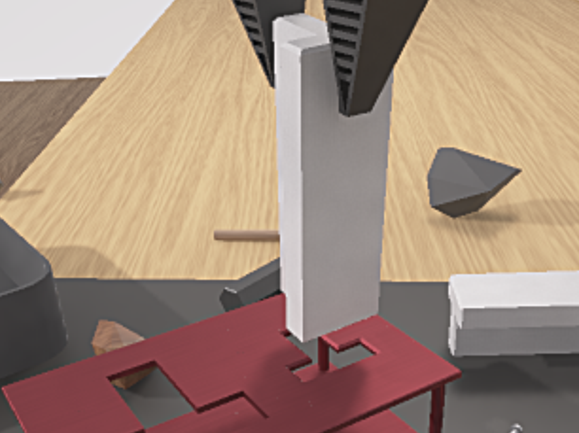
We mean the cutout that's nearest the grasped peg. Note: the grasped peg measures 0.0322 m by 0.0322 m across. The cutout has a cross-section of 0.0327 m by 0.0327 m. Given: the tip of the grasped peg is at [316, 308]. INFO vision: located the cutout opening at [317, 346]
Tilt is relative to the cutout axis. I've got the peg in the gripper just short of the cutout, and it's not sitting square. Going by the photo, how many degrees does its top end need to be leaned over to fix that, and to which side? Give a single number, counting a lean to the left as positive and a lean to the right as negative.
2°
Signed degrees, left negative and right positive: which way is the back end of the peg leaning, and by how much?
+2°
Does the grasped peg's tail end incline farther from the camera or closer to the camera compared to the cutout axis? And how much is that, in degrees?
5° closer
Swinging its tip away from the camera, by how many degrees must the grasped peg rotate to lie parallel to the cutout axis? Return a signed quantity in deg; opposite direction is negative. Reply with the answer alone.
-5
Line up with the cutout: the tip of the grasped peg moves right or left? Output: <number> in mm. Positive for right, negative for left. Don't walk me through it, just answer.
0
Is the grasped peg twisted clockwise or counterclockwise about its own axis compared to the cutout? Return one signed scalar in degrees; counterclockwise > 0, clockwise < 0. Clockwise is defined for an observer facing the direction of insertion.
0
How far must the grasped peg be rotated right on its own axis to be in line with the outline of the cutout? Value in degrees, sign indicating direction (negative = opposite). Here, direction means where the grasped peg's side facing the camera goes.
0
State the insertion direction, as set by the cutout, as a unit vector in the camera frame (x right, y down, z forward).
[0.05, 0.83, 0.55]
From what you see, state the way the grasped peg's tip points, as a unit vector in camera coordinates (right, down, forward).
[0.02, 0.78, 0.63]
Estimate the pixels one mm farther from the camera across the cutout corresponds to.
1.4
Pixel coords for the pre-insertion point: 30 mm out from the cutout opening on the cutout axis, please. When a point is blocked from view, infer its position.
[315, 276]
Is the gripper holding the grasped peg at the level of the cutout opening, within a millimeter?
no
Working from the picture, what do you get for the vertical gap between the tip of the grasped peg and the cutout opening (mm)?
16
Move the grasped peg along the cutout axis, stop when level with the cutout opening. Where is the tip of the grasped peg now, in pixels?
[317, 346]
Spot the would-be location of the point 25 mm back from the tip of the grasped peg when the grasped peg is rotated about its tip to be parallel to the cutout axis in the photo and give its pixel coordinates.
[314, 247]
